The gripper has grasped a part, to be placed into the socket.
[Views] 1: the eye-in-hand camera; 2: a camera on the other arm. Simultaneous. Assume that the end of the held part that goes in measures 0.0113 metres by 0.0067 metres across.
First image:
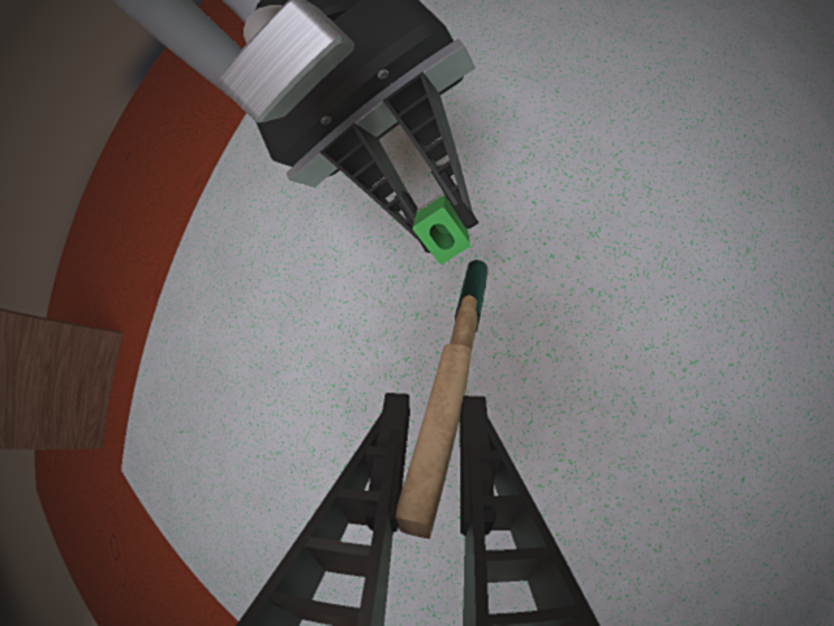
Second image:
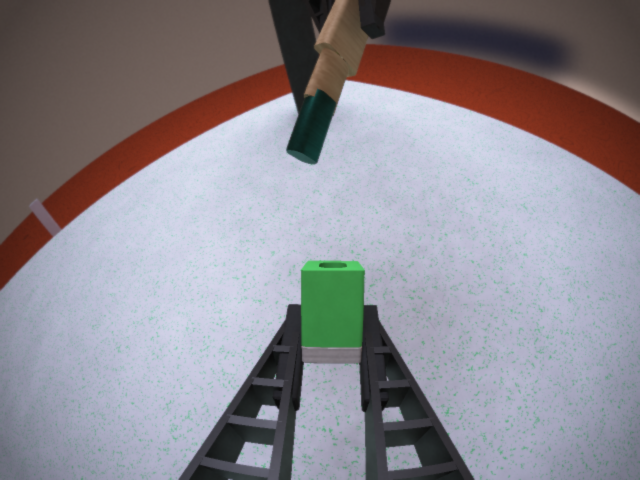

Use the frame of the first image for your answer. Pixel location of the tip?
[477, 273]

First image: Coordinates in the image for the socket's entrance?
[441, 236]

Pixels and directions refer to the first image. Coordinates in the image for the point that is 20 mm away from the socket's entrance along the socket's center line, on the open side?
[441, 258]

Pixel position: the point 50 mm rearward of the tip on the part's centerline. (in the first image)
[445, 412]

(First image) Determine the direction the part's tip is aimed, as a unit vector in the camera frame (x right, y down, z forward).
[0.26, -0.70, 0.67]

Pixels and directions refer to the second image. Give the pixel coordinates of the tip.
[301, 157]

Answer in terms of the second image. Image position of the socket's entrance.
[332, 265]

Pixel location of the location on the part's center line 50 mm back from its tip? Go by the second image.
[345, 36]

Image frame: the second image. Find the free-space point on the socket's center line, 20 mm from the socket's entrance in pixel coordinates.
[333, 189]

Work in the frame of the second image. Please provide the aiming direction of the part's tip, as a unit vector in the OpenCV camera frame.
[-0.29, 0.96, -0.01]

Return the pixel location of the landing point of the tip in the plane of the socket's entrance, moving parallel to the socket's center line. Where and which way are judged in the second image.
[301, 261]

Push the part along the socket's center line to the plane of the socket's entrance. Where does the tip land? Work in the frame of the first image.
[471, 237]

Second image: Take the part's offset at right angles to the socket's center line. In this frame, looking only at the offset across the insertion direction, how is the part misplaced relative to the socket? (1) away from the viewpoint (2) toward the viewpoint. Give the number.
1

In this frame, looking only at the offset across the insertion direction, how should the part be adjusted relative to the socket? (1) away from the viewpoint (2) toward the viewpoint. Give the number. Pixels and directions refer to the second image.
2

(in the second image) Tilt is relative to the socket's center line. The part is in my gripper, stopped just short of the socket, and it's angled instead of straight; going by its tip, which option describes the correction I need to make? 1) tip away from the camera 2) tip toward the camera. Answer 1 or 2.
1

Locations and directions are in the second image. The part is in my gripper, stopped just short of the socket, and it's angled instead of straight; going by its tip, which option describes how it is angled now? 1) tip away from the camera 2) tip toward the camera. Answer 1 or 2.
2

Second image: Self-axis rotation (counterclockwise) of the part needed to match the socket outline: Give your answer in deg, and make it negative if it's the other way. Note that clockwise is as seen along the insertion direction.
37

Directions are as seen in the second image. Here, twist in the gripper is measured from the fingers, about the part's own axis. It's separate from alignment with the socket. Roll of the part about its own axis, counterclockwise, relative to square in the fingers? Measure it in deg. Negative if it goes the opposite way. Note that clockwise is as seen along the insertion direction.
1

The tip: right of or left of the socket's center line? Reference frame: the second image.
Left

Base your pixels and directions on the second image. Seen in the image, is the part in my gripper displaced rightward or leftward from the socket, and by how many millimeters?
Leftward, 8.8 mm

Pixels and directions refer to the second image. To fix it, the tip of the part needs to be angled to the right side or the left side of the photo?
It needs to be angled to the right side.

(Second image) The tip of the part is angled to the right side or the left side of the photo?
It is angled to the left side.

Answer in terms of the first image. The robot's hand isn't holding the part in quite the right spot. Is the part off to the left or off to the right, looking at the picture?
It's off to the right.
